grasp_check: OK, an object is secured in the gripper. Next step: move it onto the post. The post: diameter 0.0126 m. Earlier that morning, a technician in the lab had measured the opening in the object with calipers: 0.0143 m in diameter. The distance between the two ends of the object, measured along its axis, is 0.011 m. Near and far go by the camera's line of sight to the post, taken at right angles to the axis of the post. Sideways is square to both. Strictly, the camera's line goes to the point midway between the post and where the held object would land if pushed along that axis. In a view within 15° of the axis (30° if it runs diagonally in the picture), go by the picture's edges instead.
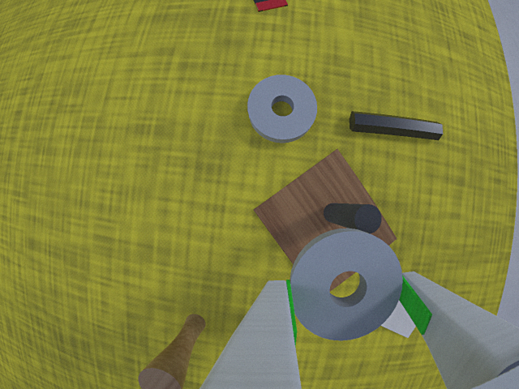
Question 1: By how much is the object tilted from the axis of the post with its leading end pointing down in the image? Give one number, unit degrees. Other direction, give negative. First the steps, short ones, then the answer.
Leading end at (343, 281)
10 mm back along its center line: (348, 288)
If it were straight, that would be at (350, 288)
The difference has a component of 1.1 px down in the image
At about 2.66 px/mm, that's 1.1 / 2.66 = 0.4 mm
Its rear end leans asin(0.4 / 10) = 2° that way, so its leading end points up in the image
Final answer: -2

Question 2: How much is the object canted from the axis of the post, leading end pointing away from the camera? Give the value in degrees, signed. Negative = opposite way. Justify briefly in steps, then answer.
If it were straight, the object would be seen about 24° from end-on
It's seen about 20° from end-on
Its rear end leans 24 - 20 = 4° towards the camera, so its leading end points away from the camera
Final answer: 4

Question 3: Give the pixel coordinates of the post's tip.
(368, 219)

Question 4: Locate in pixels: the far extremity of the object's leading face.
(384, 302)

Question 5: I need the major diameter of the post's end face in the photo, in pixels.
30 px

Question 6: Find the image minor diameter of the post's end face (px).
27 px

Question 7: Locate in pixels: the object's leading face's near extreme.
(297, 256)

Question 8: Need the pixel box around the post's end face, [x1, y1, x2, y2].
[354, 204, 381, 234]

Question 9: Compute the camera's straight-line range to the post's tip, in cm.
11.8 cm

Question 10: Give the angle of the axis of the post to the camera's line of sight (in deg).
22 degrees

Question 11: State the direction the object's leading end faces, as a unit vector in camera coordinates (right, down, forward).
[0.11, 0.02, 0.99]

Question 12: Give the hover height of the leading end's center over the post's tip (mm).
4.1 mm

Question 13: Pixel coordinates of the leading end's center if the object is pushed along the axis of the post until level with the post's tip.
(340, 278)

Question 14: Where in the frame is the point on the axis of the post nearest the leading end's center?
(372, 219)
